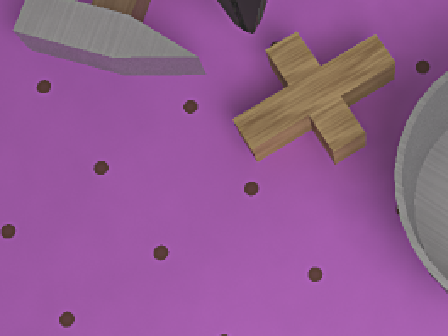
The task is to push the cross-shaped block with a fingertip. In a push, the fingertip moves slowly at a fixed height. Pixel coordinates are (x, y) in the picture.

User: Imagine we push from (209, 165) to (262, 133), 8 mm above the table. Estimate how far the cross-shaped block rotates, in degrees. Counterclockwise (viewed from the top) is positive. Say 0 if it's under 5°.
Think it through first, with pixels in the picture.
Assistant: In the picture, it goes mostly right.
The center of mass is at (316, 98).
The push's line passes through the center of mass.
Pushing right, through the center of mass, slides it with almost no turn.
Answer: 0
